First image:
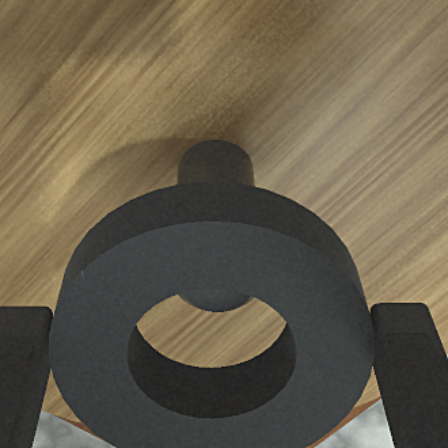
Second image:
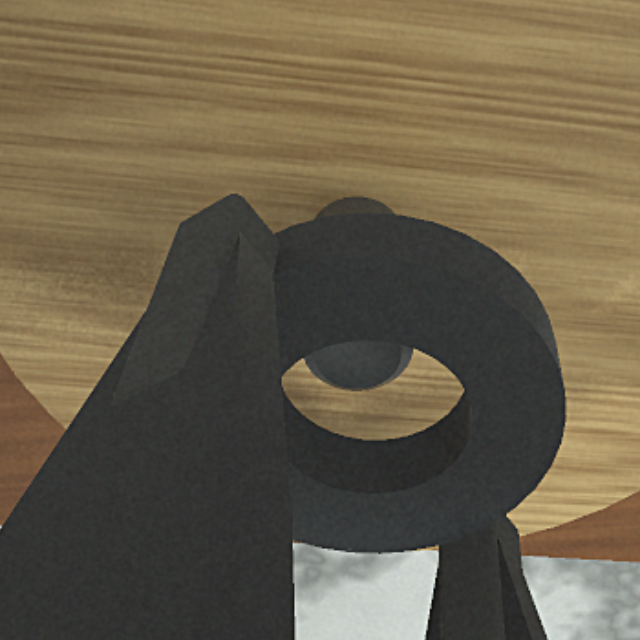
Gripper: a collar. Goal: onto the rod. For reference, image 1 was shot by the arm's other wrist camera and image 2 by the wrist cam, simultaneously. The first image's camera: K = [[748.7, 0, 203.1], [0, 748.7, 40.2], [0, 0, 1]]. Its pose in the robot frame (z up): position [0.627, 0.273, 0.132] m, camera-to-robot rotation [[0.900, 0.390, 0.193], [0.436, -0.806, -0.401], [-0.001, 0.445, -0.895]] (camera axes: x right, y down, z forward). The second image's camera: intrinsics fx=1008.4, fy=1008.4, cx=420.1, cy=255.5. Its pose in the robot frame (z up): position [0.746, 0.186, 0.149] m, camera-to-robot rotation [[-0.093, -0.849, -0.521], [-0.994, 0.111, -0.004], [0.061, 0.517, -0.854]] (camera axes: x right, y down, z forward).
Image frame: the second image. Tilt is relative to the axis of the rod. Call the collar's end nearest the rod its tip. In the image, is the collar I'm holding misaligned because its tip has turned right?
Yes
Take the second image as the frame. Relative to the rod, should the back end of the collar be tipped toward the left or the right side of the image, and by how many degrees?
Toward the right side, 3 degrees
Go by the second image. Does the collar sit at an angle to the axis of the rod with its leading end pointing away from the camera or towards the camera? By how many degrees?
2° towards
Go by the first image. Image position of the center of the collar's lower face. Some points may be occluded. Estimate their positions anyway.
(211, 308)
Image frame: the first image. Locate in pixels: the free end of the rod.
(217, 285)
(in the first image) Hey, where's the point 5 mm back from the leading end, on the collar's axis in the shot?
(211, 332)
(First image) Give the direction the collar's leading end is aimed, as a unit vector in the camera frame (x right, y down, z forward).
[0.00, -0.38, 0.92]
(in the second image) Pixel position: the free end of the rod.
(357, 354)
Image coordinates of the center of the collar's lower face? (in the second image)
(373, 369)
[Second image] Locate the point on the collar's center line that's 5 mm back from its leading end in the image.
(371, 395)
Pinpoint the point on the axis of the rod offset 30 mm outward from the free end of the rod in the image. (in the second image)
(360, 526)
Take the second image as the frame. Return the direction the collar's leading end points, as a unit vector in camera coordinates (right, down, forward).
[0.00, -0.55, 0.84]
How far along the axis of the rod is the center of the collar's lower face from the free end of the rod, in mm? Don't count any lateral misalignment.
3 mm
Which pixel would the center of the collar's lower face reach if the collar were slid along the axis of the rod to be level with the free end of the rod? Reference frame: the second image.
(372, 354)
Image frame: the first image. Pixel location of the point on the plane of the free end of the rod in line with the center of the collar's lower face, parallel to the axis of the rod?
(210, 293)
